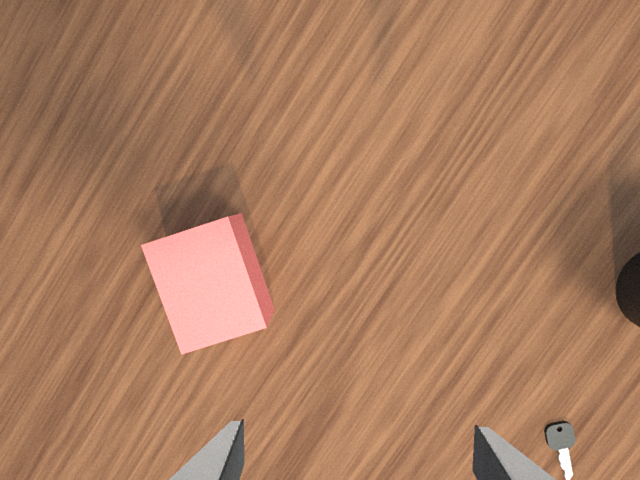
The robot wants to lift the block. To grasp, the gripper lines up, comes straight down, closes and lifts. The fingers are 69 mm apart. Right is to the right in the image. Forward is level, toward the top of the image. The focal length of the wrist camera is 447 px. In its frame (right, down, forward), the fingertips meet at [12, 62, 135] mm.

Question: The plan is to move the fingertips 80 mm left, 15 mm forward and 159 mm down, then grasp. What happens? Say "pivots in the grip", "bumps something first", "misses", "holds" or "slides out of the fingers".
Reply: holds
